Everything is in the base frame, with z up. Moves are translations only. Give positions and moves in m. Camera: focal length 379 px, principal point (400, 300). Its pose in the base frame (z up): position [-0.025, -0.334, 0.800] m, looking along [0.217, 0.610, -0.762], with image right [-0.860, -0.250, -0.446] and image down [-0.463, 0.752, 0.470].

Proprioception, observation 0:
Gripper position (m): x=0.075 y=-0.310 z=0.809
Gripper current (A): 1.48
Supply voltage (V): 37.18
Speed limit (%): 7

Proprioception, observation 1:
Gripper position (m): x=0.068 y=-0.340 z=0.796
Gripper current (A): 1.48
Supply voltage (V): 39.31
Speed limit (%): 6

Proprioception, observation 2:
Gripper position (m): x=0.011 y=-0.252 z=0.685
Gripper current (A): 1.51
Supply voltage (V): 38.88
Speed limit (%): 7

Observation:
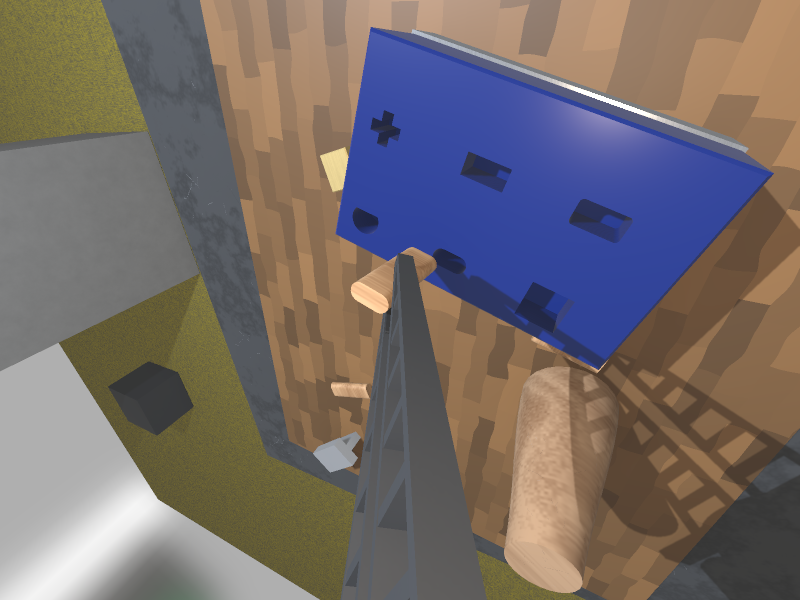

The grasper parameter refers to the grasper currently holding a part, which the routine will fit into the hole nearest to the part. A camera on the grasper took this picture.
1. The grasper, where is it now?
x=0.011 y=-0.252 z=0.685
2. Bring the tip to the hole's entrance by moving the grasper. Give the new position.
x=0.001 y=-0.250 z=0.673
